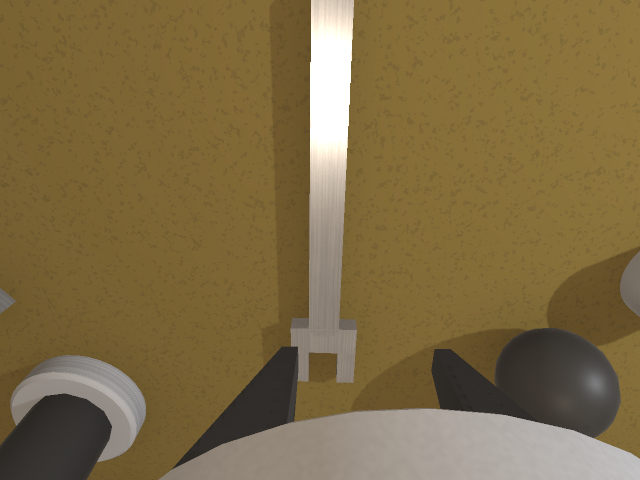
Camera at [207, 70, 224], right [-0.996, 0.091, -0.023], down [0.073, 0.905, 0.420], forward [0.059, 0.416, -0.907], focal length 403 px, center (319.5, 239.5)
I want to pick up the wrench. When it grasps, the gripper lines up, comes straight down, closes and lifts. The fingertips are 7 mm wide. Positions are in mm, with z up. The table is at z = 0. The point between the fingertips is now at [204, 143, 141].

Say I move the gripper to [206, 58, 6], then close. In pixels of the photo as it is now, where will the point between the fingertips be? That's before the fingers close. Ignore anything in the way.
[330, 25]

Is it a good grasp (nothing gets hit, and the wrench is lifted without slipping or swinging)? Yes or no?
No

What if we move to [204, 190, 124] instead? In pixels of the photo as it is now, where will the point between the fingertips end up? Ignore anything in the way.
[367, 430]

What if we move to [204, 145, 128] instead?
[362, 333]
